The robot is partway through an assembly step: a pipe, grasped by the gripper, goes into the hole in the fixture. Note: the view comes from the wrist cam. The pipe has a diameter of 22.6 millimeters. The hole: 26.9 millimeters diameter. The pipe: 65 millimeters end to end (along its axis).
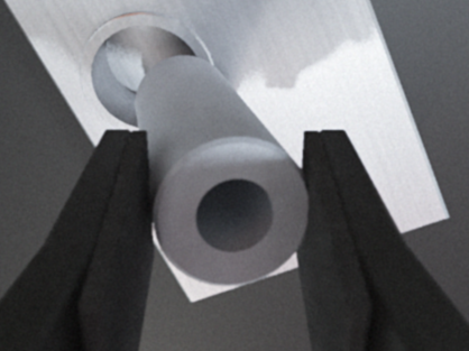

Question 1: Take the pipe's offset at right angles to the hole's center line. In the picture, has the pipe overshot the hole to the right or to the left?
It has overshot to the right.
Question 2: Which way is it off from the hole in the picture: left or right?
Right
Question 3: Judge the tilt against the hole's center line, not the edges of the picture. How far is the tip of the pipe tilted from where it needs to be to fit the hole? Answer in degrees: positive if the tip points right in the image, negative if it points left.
-8.2°
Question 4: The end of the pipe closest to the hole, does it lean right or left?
It leans left.
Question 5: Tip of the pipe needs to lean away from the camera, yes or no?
No
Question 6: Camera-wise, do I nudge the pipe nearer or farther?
nearer
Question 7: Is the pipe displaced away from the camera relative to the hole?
Yes
